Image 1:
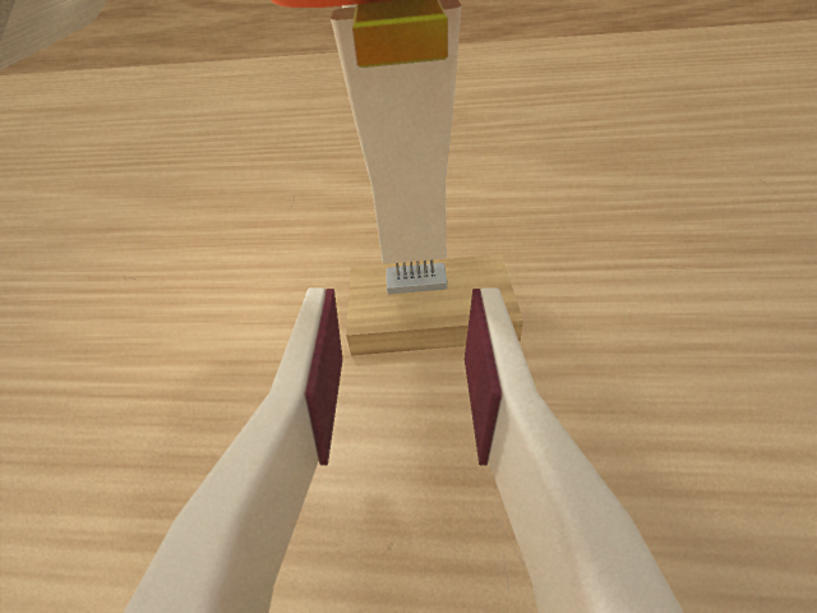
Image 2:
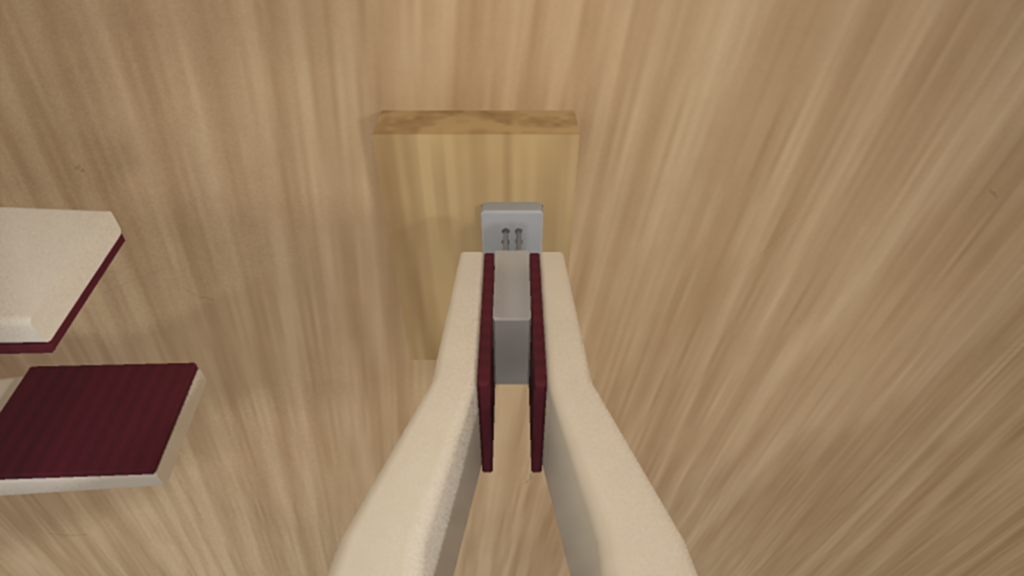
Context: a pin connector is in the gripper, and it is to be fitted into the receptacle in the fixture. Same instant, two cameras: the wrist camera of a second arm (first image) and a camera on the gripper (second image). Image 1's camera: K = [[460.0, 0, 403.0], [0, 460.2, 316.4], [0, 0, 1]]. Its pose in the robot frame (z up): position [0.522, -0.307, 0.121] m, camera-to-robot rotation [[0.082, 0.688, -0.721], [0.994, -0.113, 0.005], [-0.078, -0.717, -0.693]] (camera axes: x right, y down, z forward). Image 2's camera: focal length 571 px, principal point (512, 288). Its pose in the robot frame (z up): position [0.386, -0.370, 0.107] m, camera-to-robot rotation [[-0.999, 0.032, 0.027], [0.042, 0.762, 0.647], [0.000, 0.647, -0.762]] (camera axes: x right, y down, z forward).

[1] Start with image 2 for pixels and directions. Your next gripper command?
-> It's lined up and straight, so slide it straight in.

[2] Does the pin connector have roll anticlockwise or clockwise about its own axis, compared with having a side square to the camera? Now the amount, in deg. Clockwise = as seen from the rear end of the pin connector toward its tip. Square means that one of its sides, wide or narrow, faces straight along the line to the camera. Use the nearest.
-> 0°
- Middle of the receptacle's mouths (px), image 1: (415, 274)
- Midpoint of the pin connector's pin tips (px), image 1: (415, 272)
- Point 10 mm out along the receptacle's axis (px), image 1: (414, 252)
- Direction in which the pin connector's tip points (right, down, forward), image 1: [0.08, 0.72, 0.69]
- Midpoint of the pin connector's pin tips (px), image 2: (512, 260)
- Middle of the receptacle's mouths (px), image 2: (512, 257)
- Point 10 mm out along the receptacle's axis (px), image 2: (512, 289)
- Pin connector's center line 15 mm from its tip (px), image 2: (512, 310)
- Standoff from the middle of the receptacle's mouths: 1.2 mm
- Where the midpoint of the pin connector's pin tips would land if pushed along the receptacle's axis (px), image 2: (512, 256)
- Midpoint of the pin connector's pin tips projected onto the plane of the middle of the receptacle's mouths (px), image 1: (415, 274)
